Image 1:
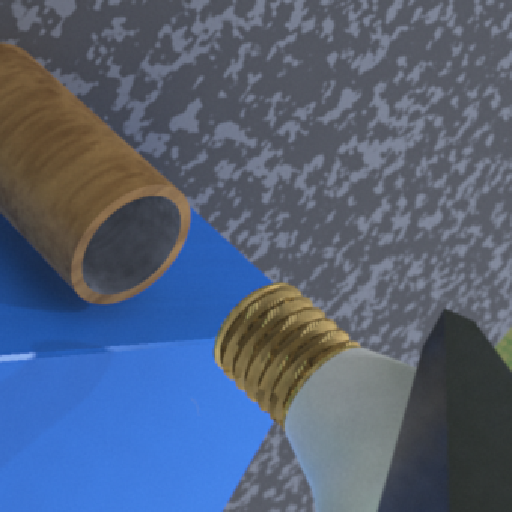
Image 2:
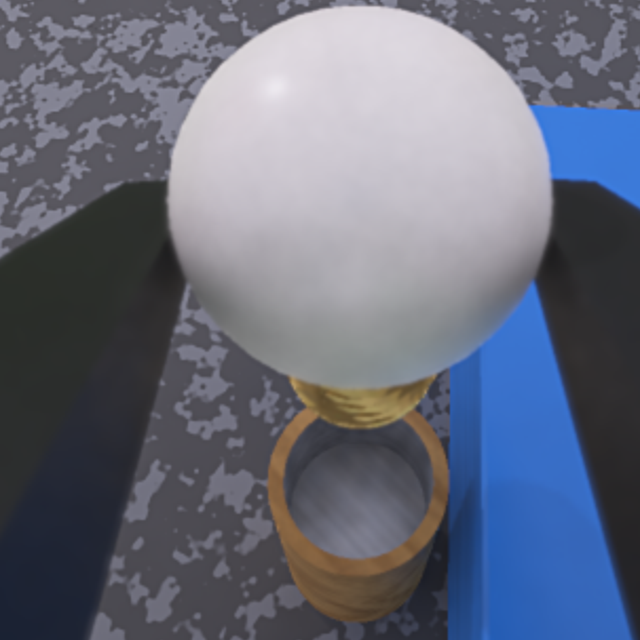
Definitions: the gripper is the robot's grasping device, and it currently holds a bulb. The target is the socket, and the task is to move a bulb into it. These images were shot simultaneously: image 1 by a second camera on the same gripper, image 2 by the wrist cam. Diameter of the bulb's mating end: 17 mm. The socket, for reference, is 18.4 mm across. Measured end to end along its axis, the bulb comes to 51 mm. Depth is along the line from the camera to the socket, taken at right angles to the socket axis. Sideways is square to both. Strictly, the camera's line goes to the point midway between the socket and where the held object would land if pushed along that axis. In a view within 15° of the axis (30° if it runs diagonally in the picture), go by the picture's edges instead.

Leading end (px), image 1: [254, 324]
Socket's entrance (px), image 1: [132, 245]
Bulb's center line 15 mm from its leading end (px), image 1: [320, 386]
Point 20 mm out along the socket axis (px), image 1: [212, 323]
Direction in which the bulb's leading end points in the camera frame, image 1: [-0.65, -0.58, 0.49]
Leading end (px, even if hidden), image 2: [361, 355]
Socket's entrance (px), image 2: [358, 478]
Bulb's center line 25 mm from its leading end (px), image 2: [361, 255]
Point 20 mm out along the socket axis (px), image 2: [359, 432]
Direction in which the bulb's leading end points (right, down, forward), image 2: [-0.03, 0.54, 0.84]
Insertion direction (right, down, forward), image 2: [-0.04, 0.53, 0.85]
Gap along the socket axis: 21.3 mm
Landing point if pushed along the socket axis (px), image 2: [360, 414]
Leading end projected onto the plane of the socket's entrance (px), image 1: [169, 244]

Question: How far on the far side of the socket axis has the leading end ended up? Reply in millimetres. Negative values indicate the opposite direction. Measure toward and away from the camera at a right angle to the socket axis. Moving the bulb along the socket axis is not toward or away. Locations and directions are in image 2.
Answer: 8.0

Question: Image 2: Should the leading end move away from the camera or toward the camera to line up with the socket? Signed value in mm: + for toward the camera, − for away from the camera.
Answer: 8.0

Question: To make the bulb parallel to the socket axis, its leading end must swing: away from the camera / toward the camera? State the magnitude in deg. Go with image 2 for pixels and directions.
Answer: 0°
